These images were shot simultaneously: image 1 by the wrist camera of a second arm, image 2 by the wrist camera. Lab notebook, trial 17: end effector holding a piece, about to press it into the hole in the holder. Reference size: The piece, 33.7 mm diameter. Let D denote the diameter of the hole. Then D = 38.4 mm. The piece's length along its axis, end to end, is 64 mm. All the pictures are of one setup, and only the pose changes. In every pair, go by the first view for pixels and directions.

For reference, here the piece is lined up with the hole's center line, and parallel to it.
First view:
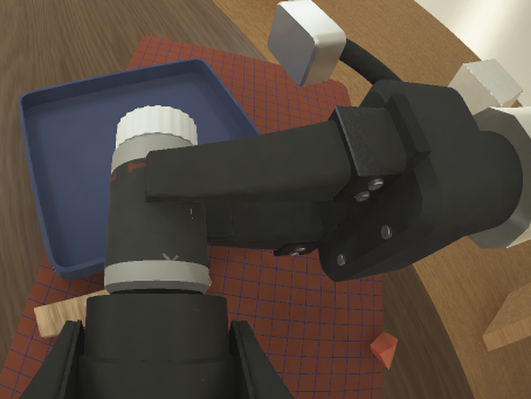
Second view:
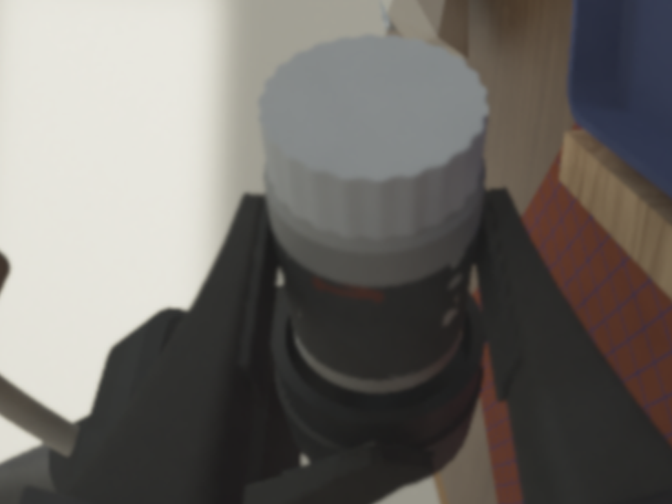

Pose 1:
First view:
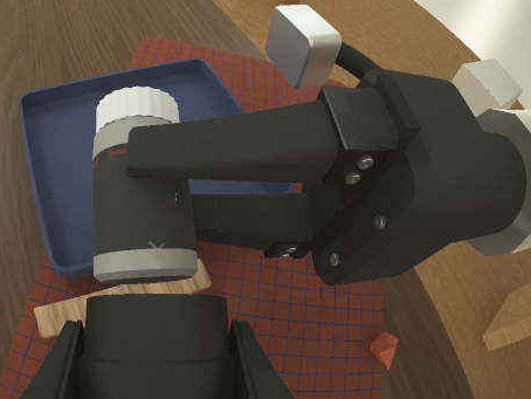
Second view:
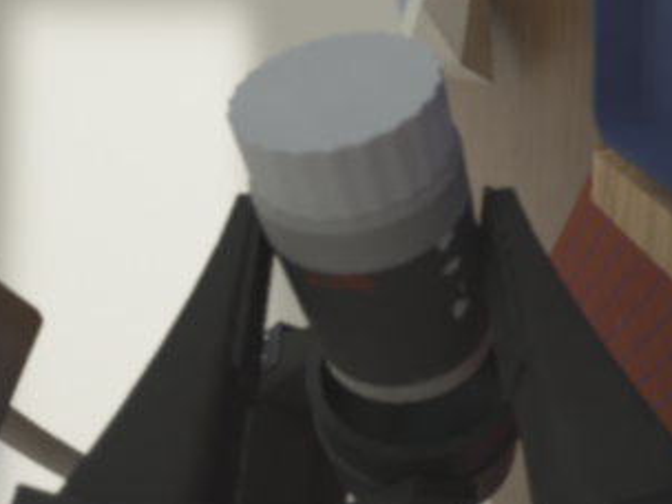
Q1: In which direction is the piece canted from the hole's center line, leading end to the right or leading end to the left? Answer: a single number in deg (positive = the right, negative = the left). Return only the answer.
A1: 4

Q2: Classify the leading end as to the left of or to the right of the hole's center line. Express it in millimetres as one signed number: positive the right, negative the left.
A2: -3.2

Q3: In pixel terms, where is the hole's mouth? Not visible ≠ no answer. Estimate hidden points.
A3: (156, 303)

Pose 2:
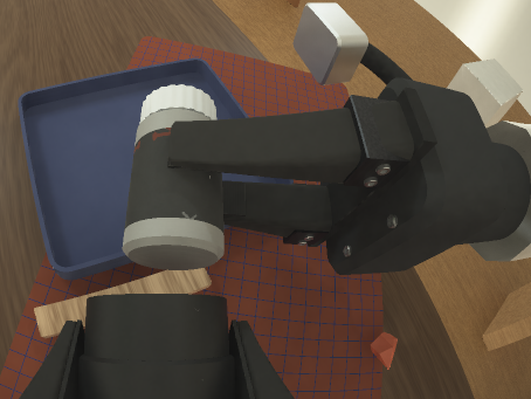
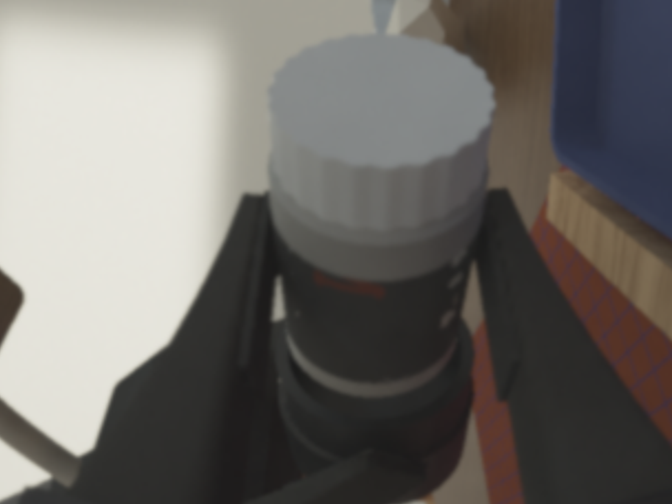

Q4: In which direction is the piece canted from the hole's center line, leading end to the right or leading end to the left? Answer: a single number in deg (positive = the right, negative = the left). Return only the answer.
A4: -4

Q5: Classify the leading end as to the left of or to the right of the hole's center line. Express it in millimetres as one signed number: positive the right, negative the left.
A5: 5.3

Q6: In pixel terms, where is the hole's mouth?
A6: (156, 303)

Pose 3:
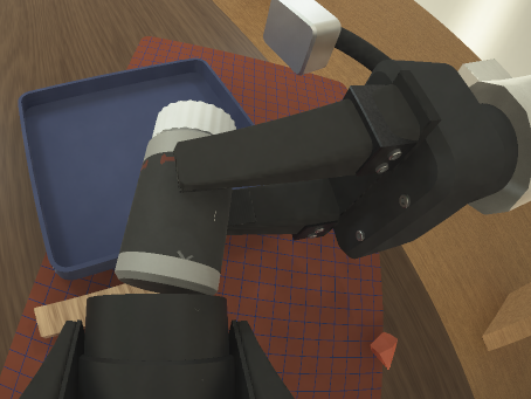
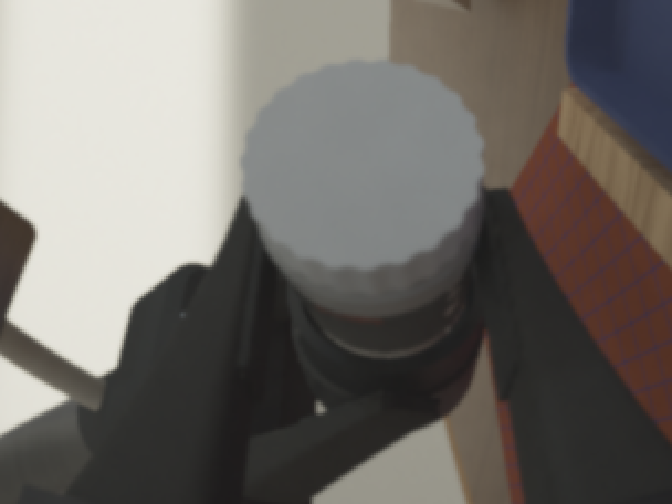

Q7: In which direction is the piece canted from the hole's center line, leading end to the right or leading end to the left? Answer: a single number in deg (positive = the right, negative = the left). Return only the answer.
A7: -12

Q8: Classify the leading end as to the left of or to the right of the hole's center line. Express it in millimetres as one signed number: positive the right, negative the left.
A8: 2.4

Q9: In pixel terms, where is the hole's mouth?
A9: (156, 303)

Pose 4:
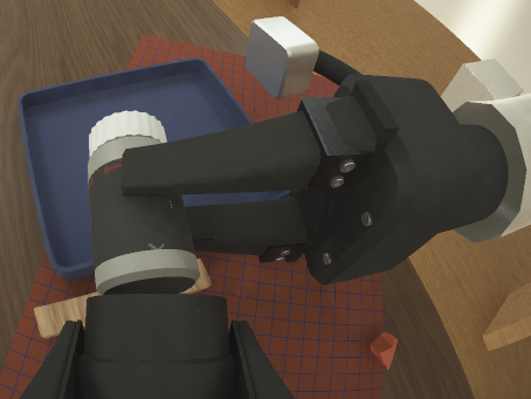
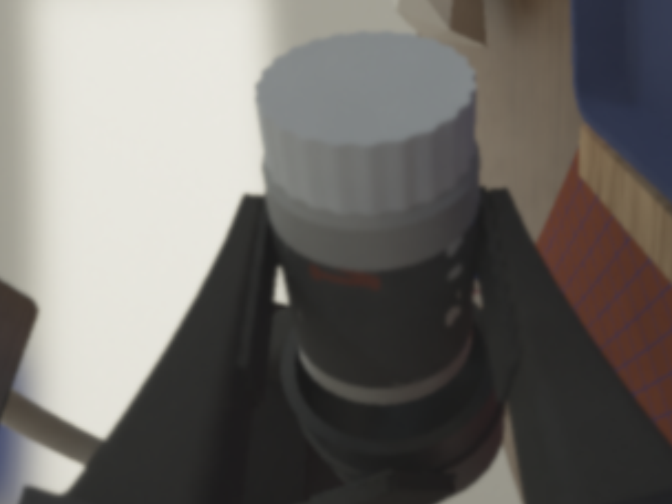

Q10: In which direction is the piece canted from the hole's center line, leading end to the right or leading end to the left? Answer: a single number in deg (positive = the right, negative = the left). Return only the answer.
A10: 9

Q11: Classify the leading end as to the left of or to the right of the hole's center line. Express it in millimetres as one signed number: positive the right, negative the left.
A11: -2.3

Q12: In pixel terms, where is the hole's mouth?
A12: (156, 303)

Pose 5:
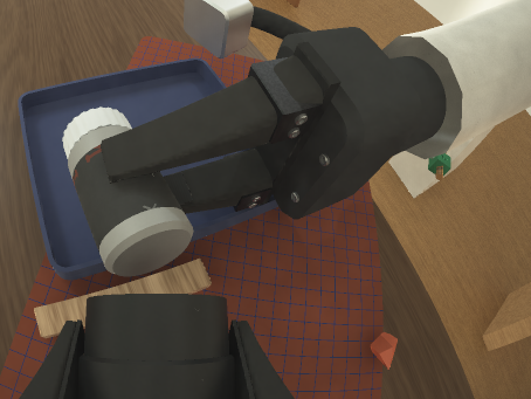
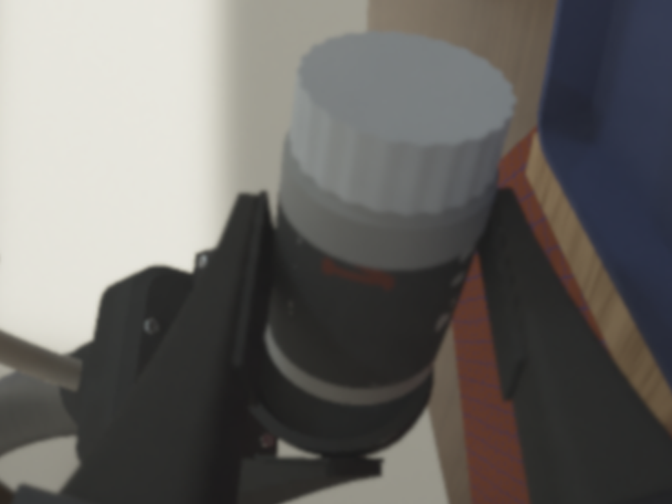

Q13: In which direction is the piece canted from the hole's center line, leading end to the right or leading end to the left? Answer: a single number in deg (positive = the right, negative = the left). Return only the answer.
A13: 24

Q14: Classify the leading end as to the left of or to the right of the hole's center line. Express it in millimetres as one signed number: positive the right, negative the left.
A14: -1.3

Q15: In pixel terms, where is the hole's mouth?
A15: (156, 303)
